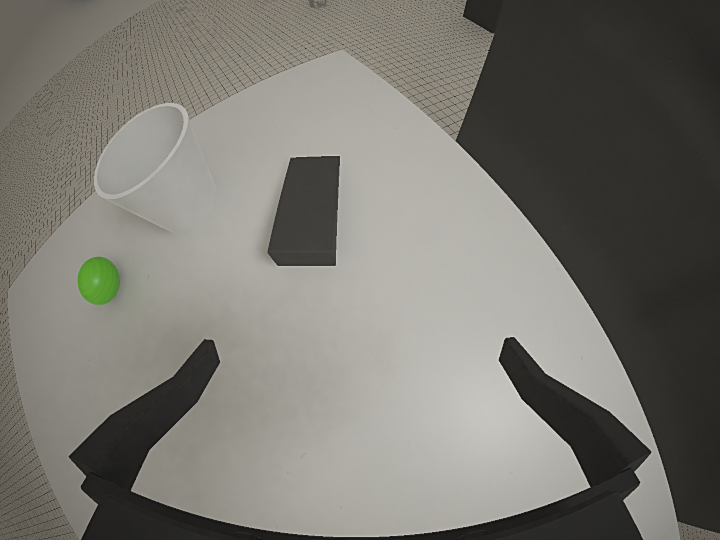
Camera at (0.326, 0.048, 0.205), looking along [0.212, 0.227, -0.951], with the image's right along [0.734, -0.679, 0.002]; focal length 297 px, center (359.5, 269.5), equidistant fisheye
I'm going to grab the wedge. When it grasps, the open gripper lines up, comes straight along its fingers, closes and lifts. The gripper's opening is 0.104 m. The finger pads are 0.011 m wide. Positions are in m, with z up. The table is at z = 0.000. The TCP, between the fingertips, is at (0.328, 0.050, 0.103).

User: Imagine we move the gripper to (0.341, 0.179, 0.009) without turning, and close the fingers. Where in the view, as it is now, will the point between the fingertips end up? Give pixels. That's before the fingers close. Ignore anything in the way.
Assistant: (258, 218)

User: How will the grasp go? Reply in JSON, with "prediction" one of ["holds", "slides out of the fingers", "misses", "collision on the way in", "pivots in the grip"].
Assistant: {"prediction": "collision on the way in"}
